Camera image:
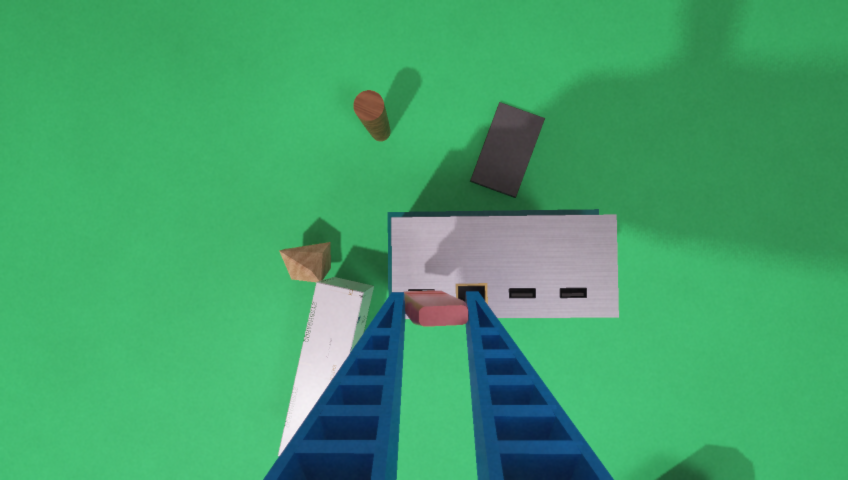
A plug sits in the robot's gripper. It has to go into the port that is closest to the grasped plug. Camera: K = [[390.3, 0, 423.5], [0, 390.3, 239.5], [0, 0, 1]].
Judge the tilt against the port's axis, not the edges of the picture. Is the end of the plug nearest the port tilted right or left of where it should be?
left
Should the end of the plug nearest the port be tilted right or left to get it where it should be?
right
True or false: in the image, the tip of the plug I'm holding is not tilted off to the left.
False
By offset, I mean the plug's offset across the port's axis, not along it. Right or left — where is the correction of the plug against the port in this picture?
Right
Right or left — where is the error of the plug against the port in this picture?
Left
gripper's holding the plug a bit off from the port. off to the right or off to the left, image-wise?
to the left
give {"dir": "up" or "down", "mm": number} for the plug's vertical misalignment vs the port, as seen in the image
{"dir": "up", "mm": 1}
